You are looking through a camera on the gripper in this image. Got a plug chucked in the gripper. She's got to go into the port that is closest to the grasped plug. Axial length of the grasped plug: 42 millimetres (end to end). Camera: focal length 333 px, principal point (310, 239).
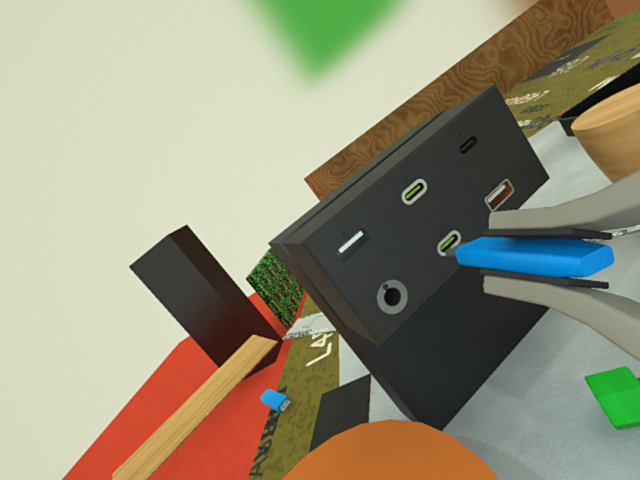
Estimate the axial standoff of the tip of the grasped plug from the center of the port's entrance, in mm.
7
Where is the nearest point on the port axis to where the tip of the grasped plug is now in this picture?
(463, 243)
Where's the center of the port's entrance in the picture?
(449, 243)
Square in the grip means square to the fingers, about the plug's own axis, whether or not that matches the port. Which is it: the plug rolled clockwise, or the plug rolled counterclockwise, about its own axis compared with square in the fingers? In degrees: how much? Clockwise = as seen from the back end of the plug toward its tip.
25.6° counterclockwise
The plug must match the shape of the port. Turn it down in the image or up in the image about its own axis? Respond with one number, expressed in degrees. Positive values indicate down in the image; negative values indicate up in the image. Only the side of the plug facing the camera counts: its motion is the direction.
17.8
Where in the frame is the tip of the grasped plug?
(455, 249)
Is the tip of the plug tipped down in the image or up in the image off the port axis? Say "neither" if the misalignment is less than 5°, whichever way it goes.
neither
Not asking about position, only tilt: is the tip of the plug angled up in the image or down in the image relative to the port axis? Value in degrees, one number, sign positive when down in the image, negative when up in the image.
-2.2
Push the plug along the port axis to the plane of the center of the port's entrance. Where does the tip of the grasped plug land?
(441, 249)
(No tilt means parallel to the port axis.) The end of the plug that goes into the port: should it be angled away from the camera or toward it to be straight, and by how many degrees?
Toward the camera, 2.8°
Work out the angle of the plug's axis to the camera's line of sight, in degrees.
37.3
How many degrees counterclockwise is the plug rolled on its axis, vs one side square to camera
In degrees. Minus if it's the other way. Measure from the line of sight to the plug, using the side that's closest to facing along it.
24.9
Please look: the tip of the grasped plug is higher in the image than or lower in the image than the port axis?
Lower
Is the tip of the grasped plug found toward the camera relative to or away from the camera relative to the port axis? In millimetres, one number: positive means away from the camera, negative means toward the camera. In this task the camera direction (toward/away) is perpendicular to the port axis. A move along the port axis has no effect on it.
-3
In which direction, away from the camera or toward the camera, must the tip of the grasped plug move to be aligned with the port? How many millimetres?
3 mm away
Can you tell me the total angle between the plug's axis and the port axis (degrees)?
3.6
